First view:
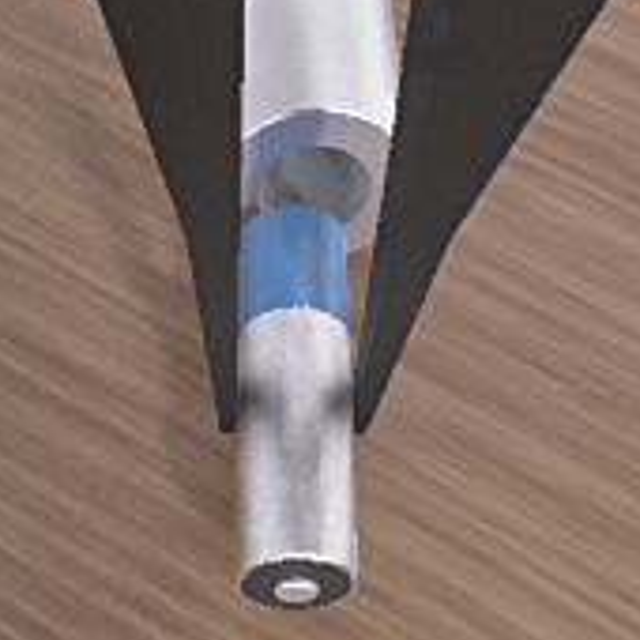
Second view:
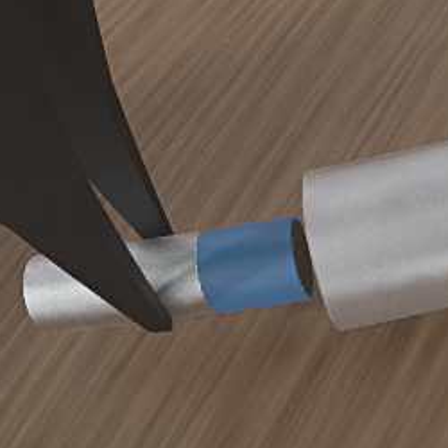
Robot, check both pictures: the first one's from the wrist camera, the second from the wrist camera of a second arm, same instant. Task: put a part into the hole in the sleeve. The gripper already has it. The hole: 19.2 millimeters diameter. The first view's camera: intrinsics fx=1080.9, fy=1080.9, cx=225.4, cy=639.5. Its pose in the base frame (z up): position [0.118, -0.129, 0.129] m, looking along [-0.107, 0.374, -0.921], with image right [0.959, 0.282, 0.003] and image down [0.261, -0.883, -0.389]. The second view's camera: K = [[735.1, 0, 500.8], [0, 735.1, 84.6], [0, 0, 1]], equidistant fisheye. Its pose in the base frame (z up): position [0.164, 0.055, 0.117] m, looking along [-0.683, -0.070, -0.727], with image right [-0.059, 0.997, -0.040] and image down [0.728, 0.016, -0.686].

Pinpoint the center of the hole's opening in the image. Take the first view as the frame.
[313, 192]
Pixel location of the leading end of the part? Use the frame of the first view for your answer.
[291, 243]
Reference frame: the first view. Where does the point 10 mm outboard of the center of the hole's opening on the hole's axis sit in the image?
[317, 238]
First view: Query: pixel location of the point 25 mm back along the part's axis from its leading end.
[293, 363]
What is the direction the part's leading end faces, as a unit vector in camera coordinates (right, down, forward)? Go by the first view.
[0.01, -0.92, 0.39]
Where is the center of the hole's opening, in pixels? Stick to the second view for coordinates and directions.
[322, 251]
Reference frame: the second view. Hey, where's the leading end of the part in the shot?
[303, 256]
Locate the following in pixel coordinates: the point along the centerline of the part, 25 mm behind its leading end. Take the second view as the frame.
[195, 274]
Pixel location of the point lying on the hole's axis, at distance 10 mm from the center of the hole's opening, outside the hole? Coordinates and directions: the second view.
[275, 260]
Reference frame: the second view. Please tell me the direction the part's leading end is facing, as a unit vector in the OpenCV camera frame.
[0.98, -0.18, 0.12]
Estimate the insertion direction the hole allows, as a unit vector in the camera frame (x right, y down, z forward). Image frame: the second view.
[0.97, -0.21, 0.14]
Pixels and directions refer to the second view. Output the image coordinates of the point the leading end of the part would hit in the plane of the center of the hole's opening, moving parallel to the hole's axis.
[327, 252]
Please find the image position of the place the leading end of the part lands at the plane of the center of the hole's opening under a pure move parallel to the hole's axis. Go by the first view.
[290, 220]
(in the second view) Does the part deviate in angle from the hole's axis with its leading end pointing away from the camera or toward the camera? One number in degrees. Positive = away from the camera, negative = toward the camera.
-1
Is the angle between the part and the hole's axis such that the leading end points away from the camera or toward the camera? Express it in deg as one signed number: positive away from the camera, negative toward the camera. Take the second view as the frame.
-1
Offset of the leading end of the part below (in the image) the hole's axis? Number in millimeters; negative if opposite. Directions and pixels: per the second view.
0.4
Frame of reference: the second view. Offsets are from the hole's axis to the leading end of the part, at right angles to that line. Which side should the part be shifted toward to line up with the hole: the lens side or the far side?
the lens side
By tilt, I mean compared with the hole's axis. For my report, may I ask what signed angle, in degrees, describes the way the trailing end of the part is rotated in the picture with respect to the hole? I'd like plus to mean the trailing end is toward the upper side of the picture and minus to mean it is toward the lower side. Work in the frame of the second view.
+2°
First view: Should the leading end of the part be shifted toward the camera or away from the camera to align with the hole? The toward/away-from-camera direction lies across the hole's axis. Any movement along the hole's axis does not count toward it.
Toward
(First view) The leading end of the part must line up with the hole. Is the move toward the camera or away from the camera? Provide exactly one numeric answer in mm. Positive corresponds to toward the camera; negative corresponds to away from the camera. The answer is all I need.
5.7
